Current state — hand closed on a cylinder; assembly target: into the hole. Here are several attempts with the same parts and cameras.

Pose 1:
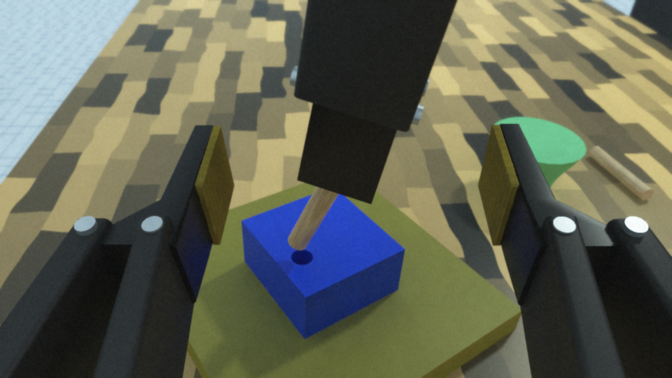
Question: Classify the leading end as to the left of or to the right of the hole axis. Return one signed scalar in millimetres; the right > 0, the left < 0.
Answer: -2
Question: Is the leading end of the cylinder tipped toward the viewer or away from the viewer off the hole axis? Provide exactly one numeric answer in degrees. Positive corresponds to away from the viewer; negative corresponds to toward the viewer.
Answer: 7
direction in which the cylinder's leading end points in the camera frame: [-0.40, 0.67, 0.62]

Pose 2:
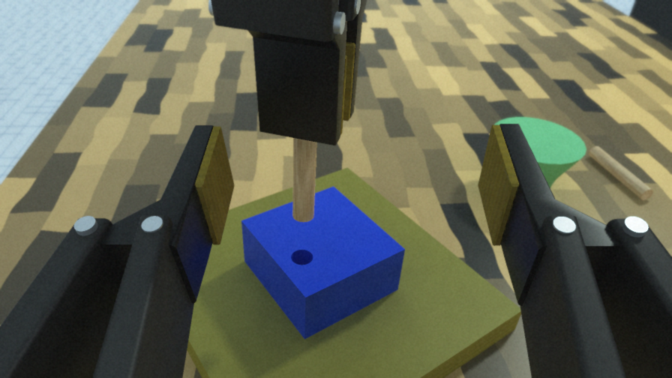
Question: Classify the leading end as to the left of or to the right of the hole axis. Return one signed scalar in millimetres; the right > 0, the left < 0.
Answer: 0
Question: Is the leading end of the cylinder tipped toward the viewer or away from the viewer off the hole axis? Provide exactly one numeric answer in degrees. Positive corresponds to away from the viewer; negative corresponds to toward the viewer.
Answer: -1
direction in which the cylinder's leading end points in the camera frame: [-0.06, 0.82, 0.57]

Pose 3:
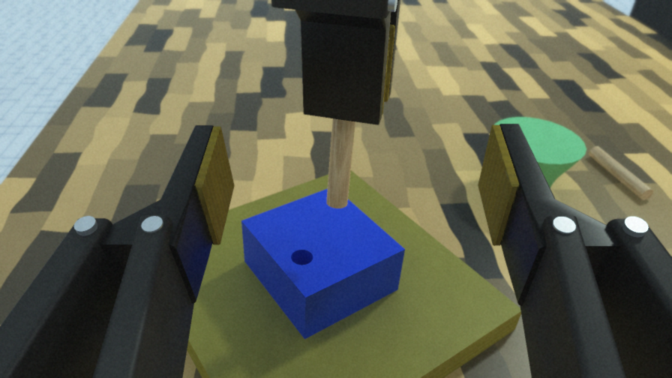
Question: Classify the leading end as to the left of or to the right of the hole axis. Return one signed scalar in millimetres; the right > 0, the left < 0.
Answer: 12
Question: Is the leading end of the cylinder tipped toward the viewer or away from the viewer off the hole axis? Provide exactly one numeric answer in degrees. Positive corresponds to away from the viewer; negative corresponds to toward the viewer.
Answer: -6
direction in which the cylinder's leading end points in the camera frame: [-0.07, 0.87, 0.50]

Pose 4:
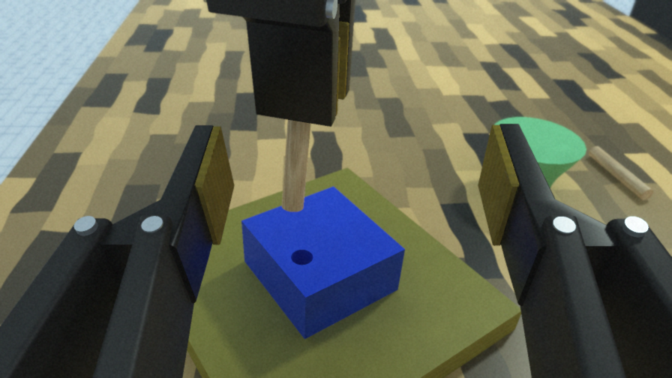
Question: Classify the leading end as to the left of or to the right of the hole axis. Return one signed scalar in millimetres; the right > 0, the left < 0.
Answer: -3
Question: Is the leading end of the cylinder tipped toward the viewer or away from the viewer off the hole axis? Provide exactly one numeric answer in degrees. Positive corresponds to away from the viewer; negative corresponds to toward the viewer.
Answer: -10
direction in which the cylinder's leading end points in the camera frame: [-0.11, 0.89, 0.44]
